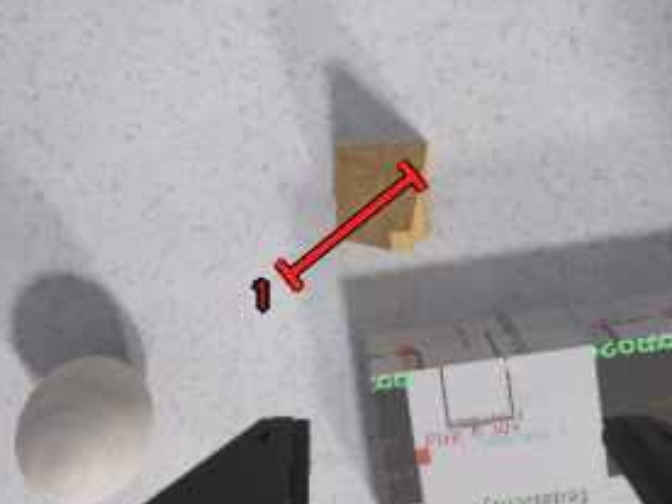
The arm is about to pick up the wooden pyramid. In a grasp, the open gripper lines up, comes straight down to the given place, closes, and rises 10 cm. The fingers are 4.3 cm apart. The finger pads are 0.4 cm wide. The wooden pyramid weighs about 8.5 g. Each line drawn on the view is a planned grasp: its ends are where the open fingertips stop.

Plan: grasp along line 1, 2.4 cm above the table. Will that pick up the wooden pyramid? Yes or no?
No
